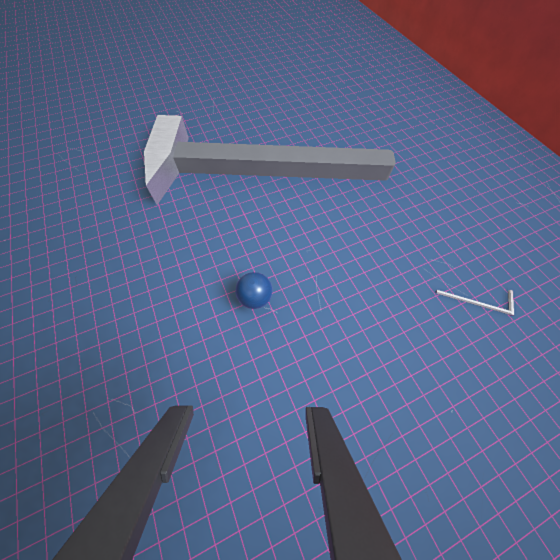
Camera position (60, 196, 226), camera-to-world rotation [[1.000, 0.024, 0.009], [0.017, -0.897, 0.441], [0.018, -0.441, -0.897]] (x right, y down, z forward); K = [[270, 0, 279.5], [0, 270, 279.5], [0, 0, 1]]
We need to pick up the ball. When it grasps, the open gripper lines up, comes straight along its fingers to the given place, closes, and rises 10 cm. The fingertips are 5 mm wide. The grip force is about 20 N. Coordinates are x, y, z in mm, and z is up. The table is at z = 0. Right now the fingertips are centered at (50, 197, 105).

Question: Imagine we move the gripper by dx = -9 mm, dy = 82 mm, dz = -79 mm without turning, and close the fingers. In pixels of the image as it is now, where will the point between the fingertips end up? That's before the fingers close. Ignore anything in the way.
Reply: (253, 296)

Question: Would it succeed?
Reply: No.

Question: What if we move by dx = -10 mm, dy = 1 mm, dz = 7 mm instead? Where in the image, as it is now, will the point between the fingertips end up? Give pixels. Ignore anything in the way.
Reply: (222, 405)

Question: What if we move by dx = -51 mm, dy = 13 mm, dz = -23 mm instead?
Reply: (152, 379)

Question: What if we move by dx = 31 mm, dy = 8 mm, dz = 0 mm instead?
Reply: (325, 391)

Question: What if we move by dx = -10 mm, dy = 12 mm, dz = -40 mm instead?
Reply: (238, 386)
